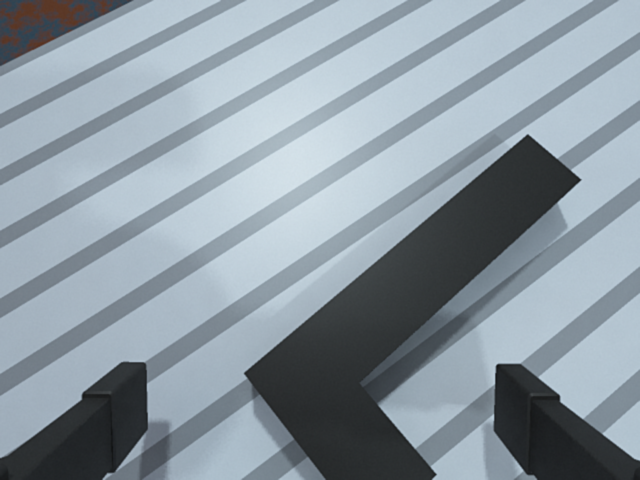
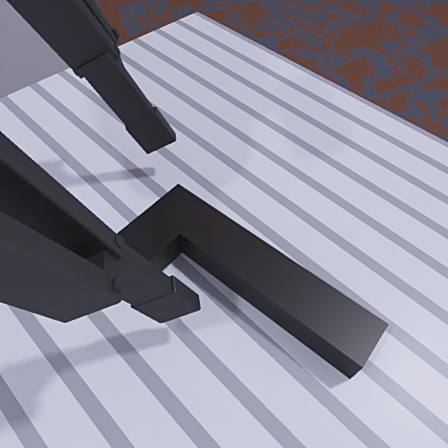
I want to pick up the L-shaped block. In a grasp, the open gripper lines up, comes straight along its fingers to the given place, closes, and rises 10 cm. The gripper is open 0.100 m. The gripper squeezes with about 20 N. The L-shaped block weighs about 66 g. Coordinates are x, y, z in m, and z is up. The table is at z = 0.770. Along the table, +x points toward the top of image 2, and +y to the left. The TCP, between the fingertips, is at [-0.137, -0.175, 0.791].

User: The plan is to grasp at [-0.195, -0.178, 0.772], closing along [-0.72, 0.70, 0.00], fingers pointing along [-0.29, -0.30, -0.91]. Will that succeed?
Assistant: No
